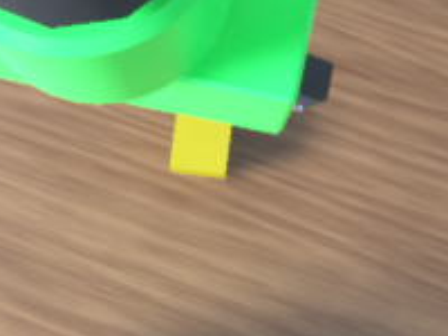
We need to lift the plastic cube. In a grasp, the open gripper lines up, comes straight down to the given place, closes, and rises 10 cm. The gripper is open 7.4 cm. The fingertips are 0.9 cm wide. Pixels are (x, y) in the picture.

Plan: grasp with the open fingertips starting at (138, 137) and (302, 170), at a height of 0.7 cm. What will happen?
It's held firmly, and lifts cleanly.
